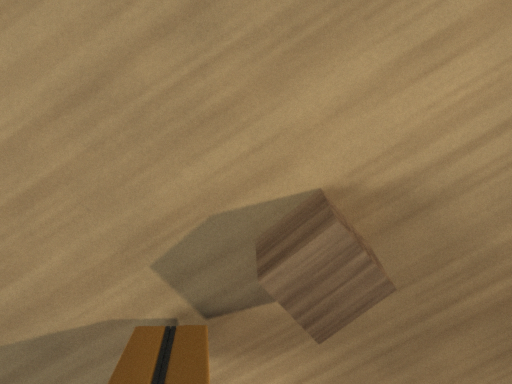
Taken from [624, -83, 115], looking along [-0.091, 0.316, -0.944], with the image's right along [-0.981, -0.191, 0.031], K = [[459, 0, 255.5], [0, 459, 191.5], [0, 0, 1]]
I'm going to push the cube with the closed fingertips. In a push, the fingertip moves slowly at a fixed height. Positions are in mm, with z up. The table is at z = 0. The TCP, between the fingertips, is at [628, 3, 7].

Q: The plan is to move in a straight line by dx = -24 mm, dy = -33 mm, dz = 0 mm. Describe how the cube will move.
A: It slides, and turns clockwise by about 30° (seen from above).
